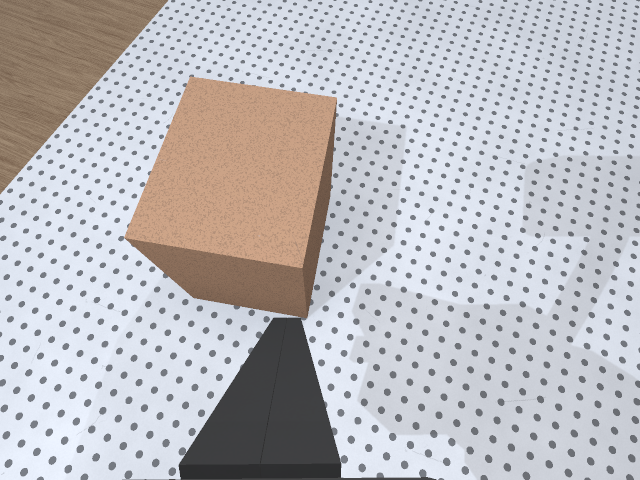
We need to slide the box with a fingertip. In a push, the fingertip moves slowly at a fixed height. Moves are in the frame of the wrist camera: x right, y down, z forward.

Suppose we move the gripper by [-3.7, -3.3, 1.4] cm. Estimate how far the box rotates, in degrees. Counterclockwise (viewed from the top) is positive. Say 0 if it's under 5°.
-12
